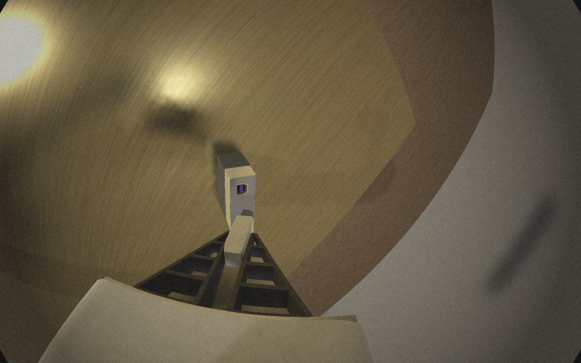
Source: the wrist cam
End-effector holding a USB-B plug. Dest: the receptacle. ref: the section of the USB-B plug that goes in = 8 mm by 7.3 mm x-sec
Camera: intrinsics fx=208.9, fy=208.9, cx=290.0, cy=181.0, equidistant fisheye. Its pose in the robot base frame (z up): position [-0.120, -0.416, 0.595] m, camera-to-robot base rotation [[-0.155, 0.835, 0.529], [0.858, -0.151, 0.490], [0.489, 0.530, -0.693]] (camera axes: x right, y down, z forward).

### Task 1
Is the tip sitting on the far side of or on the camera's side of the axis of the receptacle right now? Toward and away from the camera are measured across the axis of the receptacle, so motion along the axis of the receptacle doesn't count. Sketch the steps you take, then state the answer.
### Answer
Tip at [248, 214], receptacle at [241, 189]
Gap along the axis ≈ 21.4 mm
Pushed straight in, it lands at [238, 196]
Its miss has a component of 5.2 px away from the camera
Scale that way ≈ 0.99 px/mm
Offset = 5.2 / 0.99 = 5.3 mm
Answer: far side
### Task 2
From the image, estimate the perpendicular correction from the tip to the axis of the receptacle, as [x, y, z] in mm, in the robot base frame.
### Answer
[-6.8, 2.4, 0.0]
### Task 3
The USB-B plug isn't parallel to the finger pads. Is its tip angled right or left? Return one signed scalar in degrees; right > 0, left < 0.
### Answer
0
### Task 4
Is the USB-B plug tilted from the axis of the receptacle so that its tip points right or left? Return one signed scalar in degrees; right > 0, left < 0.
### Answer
+22
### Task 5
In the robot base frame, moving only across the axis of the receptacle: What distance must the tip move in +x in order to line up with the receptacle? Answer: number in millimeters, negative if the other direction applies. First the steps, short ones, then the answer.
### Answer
Move right ≈ 5.0 mm, along [-0.40, 0.91, 0.00]
Move away from the camera ≈ -5.3 mm, along [0.91, 0.40, 0.00]
x: 5.0 × -0.4 + -5.3 × 0.91 = -6.8 mm
Answer: -6.8
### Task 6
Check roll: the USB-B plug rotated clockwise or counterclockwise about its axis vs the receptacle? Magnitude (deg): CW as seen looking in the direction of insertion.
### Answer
Hard to tell from this view: somewhere between 23 degrees clockwise and 7 degrees counterclockwise. I'd look again from closer, or from another side.
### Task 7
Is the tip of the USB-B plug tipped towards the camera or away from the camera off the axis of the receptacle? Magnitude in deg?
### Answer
26 degrees away
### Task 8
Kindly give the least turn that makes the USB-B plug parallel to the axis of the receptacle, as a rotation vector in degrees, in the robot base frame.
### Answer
[-31, 13, 0]
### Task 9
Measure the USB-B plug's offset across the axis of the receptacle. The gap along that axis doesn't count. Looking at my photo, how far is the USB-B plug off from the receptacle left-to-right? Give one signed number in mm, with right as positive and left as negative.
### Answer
-5.0 mm
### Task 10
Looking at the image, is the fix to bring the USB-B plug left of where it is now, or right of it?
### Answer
The fix is to bring it right.
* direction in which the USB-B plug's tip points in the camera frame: [-0.01, -0.34, 0.94]
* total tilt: 33 degrees
